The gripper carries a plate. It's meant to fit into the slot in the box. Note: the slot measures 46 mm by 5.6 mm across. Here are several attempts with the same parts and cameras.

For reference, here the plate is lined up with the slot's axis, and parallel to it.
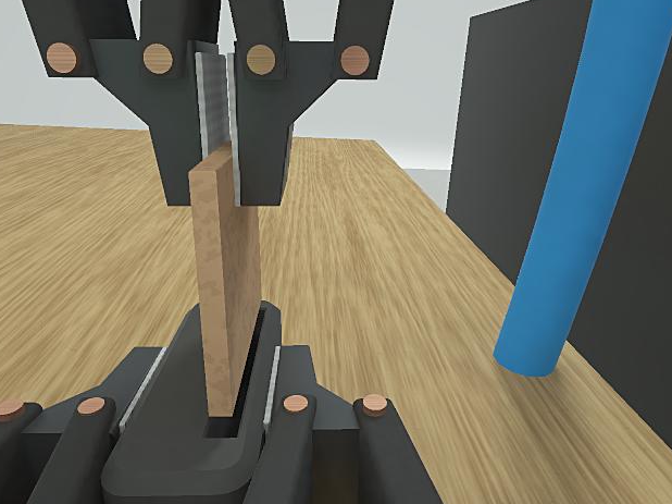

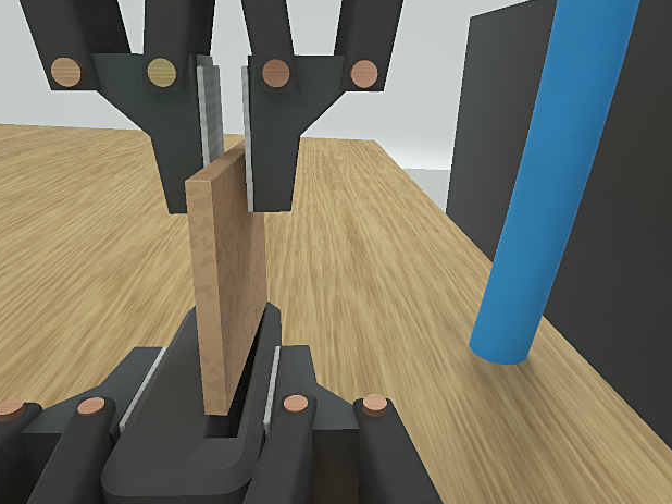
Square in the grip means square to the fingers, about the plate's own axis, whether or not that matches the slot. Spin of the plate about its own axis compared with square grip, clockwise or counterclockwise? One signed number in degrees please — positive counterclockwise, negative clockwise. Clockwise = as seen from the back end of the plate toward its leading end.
-7

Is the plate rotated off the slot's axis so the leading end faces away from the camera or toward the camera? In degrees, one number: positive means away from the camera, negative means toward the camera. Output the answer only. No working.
0

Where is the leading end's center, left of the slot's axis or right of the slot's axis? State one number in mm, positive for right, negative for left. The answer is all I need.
0

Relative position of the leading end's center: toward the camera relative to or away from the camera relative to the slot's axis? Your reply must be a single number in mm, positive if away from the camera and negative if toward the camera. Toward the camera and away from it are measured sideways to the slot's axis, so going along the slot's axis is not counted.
+3
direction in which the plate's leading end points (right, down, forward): [-0.01, 0.96, 0.30]
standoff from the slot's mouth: 1 mm

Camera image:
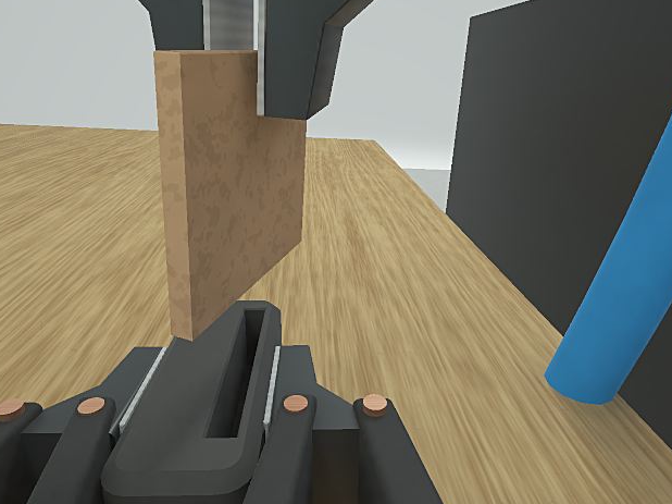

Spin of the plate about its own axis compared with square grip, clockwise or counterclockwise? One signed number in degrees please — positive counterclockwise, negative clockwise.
-10

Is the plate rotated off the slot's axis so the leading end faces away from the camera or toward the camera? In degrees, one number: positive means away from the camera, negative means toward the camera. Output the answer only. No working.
+4

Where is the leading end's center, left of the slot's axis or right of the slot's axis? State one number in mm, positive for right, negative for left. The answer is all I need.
+2

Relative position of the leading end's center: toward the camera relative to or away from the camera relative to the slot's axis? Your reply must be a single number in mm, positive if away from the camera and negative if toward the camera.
-4
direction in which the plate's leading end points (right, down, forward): [-0.06, 0.94, 0.34]
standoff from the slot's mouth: 21 mm

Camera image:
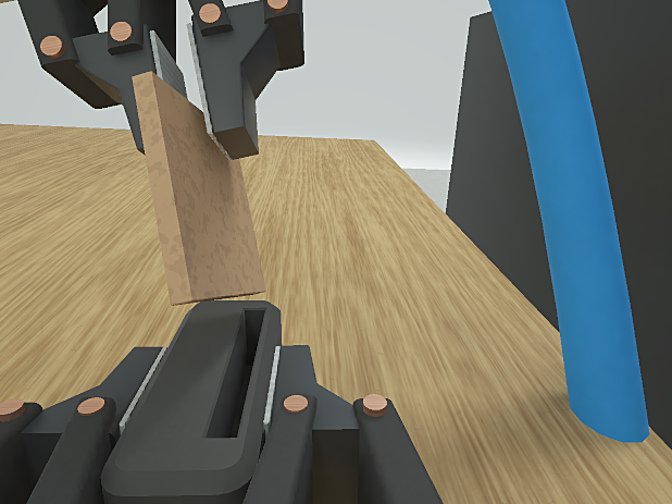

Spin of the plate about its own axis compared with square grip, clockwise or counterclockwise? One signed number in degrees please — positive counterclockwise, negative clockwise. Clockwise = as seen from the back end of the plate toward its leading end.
-10

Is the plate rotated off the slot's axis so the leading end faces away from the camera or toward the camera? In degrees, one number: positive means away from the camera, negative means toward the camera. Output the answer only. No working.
-29

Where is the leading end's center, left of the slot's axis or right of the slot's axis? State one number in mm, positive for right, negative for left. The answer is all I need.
-2

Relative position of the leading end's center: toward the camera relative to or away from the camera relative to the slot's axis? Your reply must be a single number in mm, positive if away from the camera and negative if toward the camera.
+4
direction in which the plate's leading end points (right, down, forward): [0.22, 0.96, -0.16]
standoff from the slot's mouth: 13 mm

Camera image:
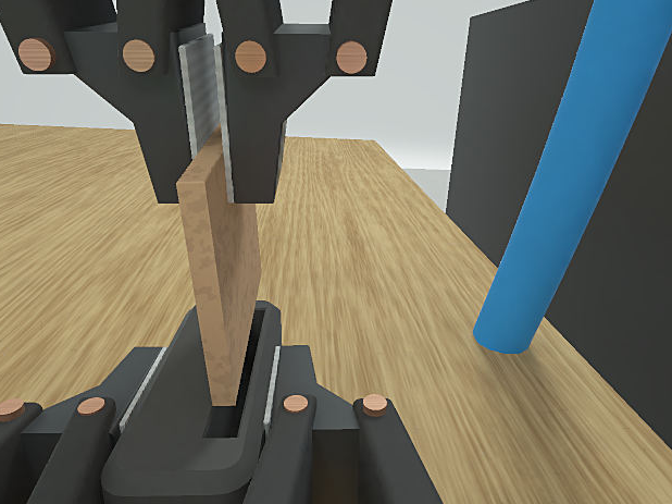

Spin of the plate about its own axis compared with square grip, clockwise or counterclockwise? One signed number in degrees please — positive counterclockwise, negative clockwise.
0

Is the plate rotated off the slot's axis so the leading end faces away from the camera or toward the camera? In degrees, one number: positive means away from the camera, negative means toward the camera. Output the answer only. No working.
+8

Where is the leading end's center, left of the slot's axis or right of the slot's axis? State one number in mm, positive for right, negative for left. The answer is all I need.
0

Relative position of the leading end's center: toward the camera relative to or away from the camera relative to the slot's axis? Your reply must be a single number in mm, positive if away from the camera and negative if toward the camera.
+3
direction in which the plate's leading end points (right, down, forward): [0.01, 0.90, 0.43]
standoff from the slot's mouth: 6 mm

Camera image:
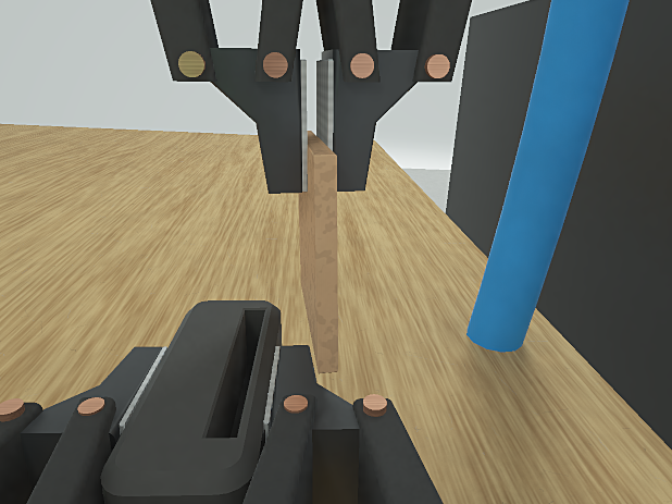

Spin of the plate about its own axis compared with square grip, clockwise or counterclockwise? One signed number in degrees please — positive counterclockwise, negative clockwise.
0

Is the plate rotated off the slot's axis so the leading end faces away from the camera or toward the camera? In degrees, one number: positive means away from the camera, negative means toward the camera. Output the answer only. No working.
-2

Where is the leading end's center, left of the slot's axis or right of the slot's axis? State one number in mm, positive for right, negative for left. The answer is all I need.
+18

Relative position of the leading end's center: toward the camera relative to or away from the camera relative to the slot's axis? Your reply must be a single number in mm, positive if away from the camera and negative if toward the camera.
+10
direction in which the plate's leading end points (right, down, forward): [0.01, 0.96, 0.26]
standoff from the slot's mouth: 3 mm
